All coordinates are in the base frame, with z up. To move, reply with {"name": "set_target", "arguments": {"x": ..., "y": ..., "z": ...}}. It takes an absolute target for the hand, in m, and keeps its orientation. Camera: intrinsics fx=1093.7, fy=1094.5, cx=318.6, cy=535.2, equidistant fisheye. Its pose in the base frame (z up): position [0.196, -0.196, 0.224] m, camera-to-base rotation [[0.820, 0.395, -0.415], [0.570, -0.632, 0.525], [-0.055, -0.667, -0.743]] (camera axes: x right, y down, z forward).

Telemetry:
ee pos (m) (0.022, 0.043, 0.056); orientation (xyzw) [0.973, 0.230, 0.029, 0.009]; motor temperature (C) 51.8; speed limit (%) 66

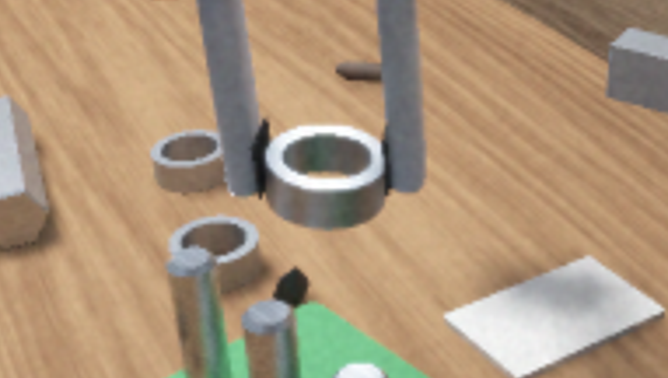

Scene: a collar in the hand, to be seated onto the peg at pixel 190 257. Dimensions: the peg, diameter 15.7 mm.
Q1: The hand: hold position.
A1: {"name": "set_target", "arguments": {"x": 0.022, "y": 0.043, "z": 0.056}}
